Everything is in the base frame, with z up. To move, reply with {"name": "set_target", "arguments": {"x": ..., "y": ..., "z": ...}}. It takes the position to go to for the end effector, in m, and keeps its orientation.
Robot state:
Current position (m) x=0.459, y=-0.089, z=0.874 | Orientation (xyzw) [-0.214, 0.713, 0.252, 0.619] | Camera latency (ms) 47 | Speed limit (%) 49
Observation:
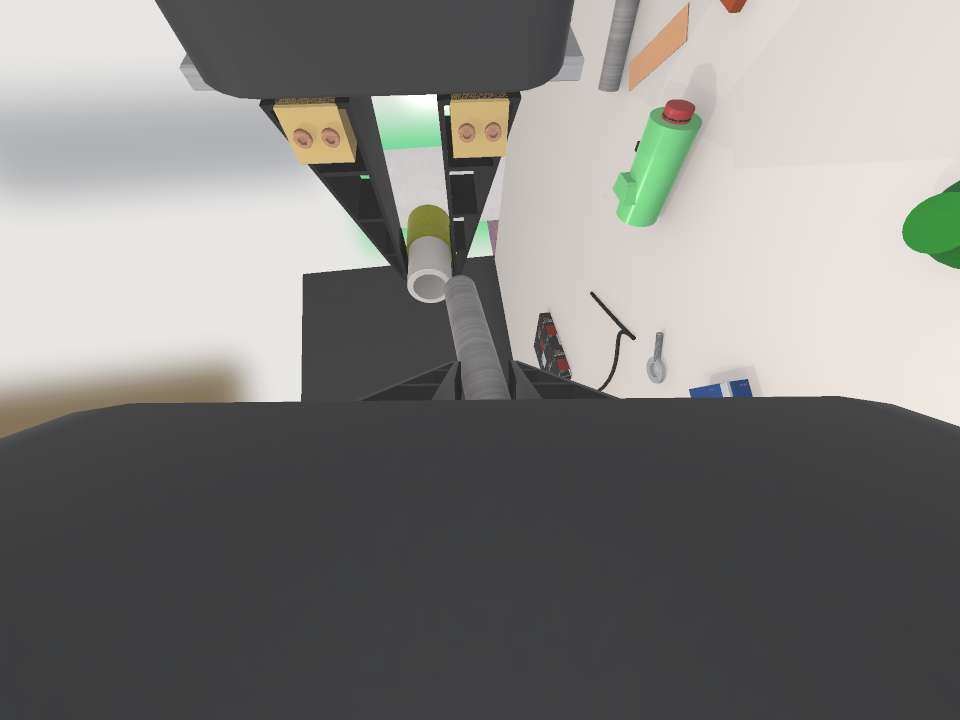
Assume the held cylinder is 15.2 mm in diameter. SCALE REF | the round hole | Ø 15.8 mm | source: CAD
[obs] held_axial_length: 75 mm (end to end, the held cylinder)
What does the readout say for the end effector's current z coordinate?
0.874
